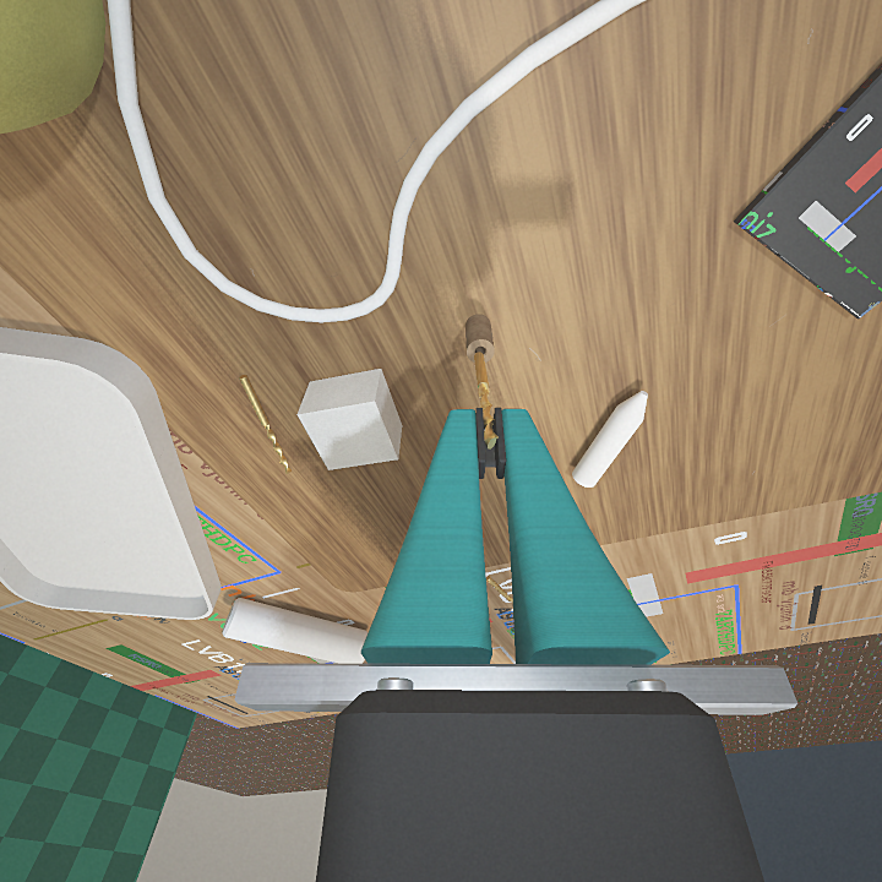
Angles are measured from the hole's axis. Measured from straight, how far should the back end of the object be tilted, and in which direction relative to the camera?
11.1°, away from the camera

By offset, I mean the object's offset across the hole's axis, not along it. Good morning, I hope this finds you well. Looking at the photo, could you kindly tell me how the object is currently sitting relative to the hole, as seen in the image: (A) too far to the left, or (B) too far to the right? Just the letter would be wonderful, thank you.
A

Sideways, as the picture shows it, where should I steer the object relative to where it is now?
Further right

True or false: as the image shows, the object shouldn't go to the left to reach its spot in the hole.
True
